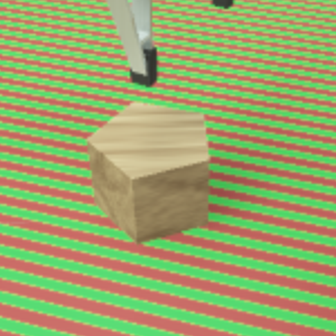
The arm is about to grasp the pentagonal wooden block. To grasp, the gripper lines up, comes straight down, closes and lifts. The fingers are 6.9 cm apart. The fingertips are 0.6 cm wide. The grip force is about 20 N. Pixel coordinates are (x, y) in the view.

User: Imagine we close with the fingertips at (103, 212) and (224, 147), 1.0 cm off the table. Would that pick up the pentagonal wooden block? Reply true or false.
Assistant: true
